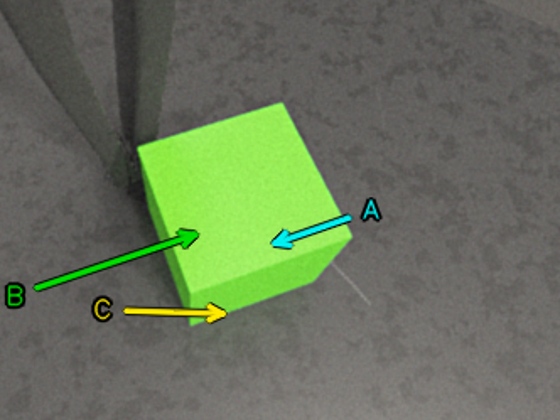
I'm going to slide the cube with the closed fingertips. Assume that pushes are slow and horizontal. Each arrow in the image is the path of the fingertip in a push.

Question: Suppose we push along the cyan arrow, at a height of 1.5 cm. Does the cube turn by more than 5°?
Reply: Yes
